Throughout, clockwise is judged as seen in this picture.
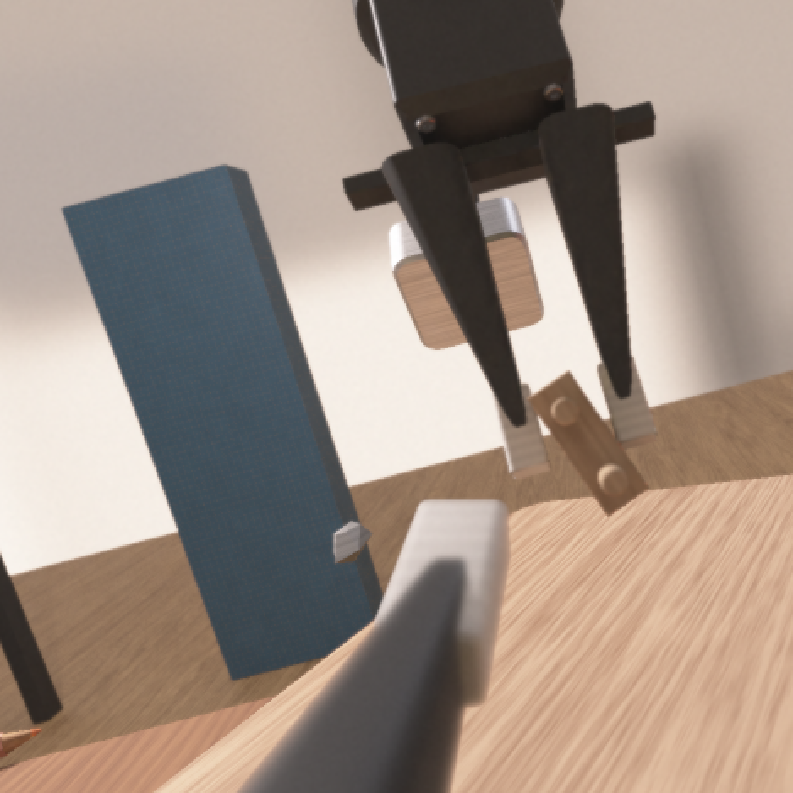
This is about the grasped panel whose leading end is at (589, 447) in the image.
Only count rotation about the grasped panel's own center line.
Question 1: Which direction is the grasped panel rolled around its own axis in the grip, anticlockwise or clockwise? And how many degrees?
anticlockwise, 19.3 deg
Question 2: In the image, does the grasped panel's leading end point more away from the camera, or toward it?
toward
